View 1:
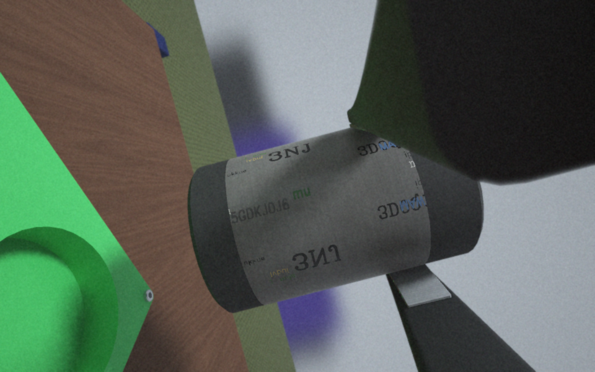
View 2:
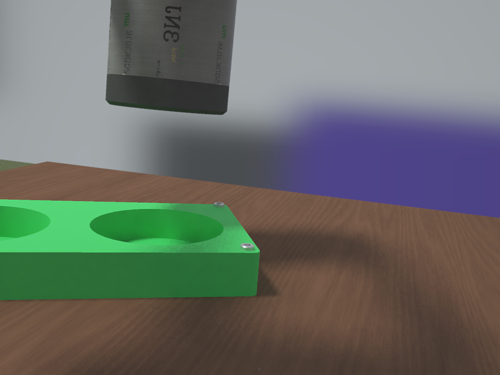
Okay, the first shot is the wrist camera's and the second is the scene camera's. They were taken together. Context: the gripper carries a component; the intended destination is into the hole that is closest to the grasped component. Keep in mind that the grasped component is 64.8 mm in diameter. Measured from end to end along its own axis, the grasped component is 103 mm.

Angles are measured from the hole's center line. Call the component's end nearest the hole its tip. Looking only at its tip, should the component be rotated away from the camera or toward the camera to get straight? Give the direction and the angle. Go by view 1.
Away from the camera, 2.8°

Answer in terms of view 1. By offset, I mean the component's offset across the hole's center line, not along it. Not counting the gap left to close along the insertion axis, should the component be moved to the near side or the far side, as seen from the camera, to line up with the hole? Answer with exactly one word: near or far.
near

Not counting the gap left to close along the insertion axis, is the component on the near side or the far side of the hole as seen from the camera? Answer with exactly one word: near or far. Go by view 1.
far

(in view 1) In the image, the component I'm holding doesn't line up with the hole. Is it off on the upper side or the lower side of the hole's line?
upper

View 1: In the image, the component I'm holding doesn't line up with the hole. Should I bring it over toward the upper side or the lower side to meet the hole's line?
lower

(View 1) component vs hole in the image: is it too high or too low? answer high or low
high
